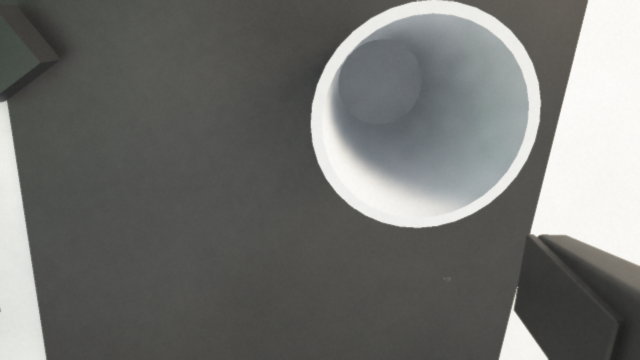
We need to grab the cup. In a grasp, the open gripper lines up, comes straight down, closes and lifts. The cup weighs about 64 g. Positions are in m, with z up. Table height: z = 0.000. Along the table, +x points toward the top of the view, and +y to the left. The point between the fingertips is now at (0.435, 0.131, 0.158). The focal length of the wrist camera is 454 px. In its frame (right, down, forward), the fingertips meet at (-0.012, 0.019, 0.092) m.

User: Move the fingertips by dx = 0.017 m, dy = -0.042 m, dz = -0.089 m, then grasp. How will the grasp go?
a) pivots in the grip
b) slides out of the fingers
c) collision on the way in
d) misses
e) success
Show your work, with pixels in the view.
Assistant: Open fingertips: (254, 107) and (534, 109)
Their height above the table: 0.069 m
Way in: clear.
The fingers overlap it by 0.032 m from their tips.
Width at the pads: 0.069 m
Once gripped, the pads press on it about 5° from head-on.
Weight: about 64 g
Center of mass: (395, 96), 0.001 m horizontally from the middle of where it's gripped
The pads can hold that.
Answer: e

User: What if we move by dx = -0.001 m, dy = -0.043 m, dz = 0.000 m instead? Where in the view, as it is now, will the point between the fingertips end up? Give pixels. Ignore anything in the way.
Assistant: (472, 276)

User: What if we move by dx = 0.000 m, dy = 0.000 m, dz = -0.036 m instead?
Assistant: (273, 205)
